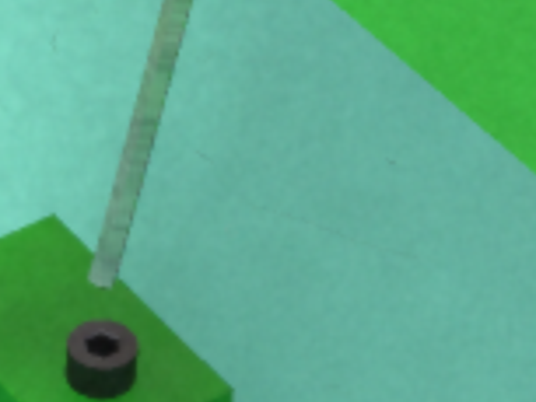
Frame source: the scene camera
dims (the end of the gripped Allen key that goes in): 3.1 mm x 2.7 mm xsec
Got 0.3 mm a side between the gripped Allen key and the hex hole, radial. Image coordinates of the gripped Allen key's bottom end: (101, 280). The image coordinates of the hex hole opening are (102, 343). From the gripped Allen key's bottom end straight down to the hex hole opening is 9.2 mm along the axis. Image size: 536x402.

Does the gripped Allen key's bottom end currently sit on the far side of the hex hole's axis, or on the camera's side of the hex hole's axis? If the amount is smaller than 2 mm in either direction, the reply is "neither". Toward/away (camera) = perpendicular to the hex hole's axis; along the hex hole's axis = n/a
neither

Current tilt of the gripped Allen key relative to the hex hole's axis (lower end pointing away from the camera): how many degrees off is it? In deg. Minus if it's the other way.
-6
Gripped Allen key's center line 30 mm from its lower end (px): (163, 53)
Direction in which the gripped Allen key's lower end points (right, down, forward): [-0.14, 0.76, 0.64]
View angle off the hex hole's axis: 46°
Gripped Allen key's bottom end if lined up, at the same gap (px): (106, 281)
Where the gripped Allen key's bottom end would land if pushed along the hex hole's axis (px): (97, 342)
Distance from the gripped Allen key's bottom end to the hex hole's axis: 0.5 mm
